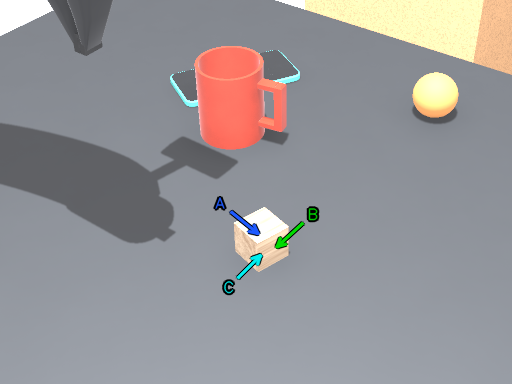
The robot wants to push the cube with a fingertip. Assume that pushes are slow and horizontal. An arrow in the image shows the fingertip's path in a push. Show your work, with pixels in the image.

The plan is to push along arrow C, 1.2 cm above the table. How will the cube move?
Center of mass: [261, 239]
Path: [238, 277] to [260, 255]
Looking along the push, its line passes 0.8 cm right of the center of mass.
Pushing on the right turns it counterclockwise.
Answer: It slides, and turns counterclockwise by about 15° (seen from above).
